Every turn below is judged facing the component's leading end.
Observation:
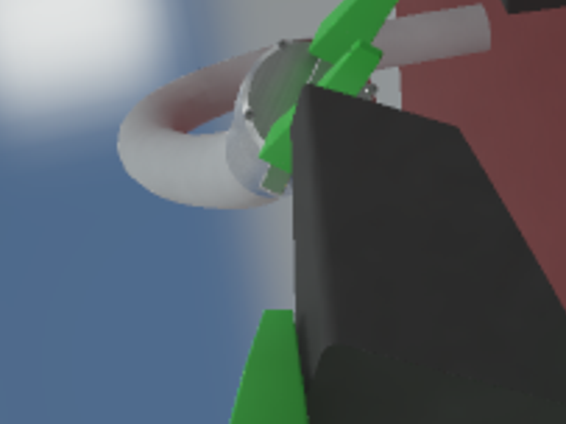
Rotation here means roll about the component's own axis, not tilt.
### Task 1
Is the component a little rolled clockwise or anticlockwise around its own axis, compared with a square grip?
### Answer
anticlockwise
